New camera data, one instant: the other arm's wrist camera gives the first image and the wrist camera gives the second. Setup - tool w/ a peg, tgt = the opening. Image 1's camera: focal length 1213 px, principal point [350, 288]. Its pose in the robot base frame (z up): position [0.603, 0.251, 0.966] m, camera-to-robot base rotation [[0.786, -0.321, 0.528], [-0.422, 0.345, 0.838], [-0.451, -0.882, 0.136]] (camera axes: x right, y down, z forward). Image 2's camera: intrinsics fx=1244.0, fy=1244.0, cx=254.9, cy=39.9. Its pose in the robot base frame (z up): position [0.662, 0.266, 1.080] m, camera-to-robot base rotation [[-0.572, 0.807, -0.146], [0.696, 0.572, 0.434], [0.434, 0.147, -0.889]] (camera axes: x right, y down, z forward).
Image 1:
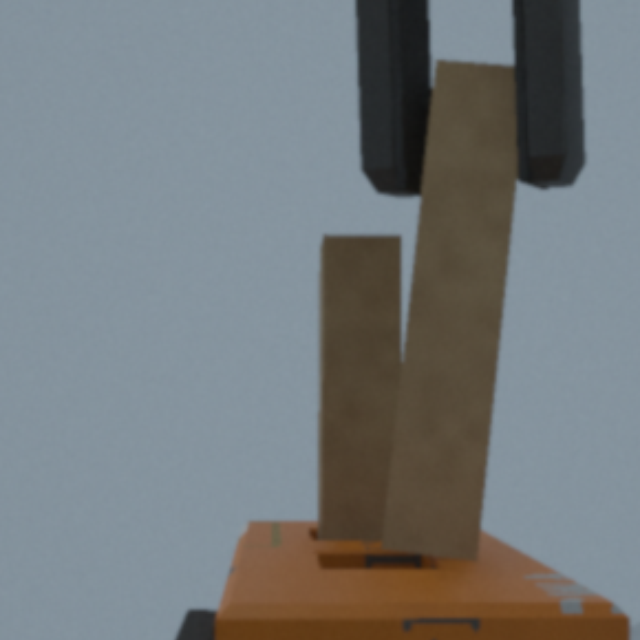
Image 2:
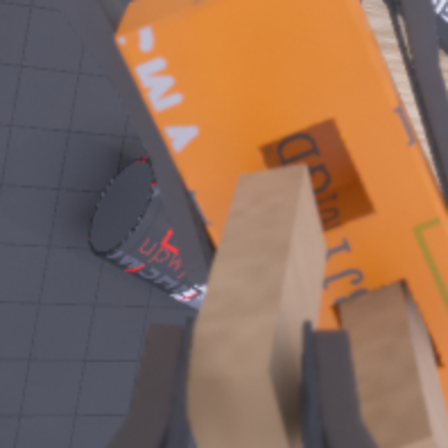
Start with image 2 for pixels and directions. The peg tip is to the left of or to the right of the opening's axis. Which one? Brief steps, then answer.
Tip at [283, 212], opening at [316, 181]
Gap along the axis ≈ 0.7 mm
Pushed straight in, it lands at [283, 210]
Its miss has a component of 35.0 px left
Scale that way ≈ 8.74 px/mm
Offset = 35.0 / 8.74 = 4.0 mm
Answer: Left

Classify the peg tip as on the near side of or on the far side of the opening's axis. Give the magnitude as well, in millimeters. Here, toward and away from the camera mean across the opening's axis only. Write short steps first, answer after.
Image 2: tip at [283, 212], opening at [316, 181]
Image 1: tip at [432, 548], opening at [375, 559]
Let g be the gap along the axis, d the offset away from image 2's camera, and s the offset to the right in image 2
s ≈ -4.0 mm
In image 2 it looks 3.2 mm out along the axis: 0.4 g + 0.92 d + 0.03 s = 3.2
In image 1 it looks 0.9 mm out along the axis: 0.99 g + 0.11 d + 0.03 s = 0.9
Solving: g = 0.7 mm, d = 3.3 mm
Answer: 3.3 mm to the far side

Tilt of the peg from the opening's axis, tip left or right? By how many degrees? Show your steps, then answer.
Tip at [283, 212]
30 mm back along its center line: [253, 361]
If it were straight, that would be at [287, 351]
The difference has a component of 34.8 px left
At about 10.93 px/mm, that's 34.8 / 10.93 = 3.2 mm
Its tail end leans asin(3.2 / 30) = 6° that way, so its tip points right
Answer: 6° right

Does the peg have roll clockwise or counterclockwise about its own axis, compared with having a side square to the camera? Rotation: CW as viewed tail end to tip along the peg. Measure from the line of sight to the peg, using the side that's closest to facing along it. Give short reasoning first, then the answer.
Across its tip, its midline runs from [250, 218] to [316, 207]
Square to the camera, that would run from [250, 205] to [316, 219]
So it's rolled about 24° counterclockwise
Answer: Counterclockwise

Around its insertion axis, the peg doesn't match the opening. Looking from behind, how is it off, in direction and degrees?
Clockwise by 10°

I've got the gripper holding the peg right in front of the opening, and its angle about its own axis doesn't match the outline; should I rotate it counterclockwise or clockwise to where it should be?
Rotate it 10° counterclockwise.

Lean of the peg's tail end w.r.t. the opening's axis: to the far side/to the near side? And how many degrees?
2° to the far side

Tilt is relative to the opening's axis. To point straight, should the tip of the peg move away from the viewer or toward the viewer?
away

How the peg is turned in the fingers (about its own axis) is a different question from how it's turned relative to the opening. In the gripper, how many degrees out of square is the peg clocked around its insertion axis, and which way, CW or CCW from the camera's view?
15° CCW

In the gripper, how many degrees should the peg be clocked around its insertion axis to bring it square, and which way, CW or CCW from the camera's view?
15° CW
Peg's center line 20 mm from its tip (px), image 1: [457, 313]
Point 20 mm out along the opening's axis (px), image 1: [376, 317]
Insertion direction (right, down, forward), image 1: [-0.01, 0.99, -0.10]
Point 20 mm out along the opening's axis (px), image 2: [324, 261]
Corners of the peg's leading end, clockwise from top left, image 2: [239, 174], [305, 163], [326, 250], [262, 260]
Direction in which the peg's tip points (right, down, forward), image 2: [0.11, -0.32, 0.94]
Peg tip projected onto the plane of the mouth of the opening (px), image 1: [432, 556]
